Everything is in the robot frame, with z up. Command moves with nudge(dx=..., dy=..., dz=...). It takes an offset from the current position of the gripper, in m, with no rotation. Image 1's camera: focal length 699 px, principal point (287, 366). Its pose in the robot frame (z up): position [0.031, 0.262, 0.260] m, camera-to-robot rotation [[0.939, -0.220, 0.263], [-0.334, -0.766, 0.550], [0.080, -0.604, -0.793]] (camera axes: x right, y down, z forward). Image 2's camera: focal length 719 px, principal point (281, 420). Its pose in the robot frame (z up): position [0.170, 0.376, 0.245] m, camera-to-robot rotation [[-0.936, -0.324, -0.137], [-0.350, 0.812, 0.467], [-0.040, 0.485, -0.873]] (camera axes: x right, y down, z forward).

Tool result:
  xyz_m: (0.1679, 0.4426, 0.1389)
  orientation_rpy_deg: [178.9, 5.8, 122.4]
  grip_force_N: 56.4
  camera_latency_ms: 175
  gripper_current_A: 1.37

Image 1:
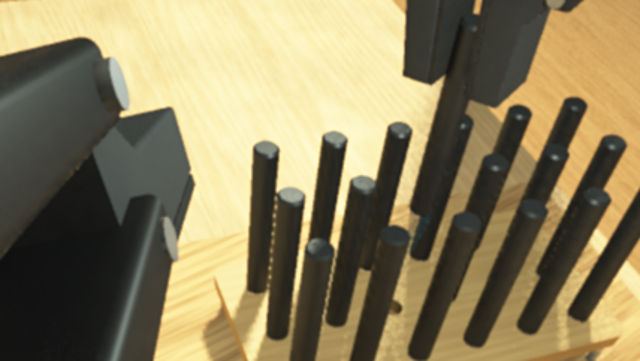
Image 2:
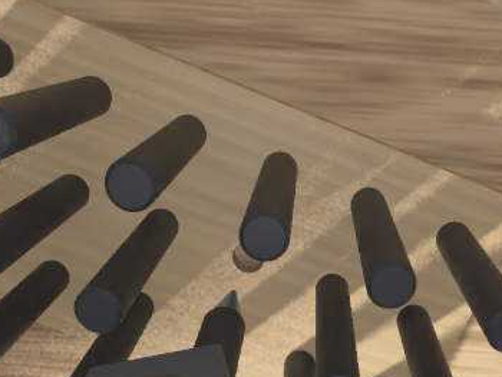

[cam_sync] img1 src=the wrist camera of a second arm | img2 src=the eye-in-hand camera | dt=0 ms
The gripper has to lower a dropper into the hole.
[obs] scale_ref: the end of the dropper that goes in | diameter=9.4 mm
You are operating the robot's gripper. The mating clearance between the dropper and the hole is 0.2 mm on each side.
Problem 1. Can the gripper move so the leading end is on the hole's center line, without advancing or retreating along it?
nudge(dx=-0.0013, dy=-0.0011, dz=0.0000)
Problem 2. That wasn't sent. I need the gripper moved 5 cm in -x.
nudge(dx=-0.0500, dy=0.0000, dz=0.0000)
